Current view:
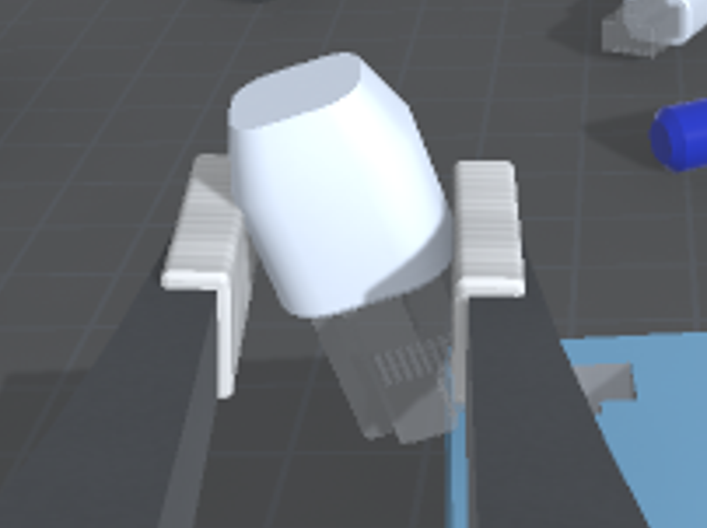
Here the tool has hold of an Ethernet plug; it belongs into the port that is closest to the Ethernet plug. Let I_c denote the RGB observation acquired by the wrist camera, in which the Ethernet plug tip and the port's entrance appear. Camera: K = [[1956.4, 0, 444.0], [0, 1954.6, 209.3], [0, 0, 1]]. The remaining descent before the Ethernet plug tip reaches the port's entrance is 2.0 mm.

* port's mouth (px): [568, 384]
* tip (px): [428, 400]
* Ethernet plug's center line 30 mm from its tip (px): [307, 119]
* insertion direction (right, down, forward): [0.06, 0.91, 0.41]
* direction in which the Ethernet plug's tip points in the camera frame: [0.32, 0.80, 0.50]
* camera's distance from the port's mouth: 17.9 cm
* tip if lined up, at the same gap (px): [568, 364]
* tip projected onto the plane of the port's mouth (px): [430, 420]
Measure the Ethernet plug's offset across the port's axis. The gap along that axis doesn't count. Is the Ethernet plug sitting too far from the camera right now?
No
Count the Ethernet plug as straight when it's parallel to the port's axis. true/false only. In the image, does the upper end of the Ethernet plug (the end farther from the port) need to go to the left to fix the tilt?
false
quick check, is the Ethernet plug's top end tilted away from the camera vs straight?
no
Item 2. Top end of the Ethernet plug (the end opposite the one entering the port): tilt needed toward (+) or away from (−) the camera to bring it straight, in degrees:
-7°
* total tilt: 17°
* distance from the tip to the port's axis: 13.6 mm
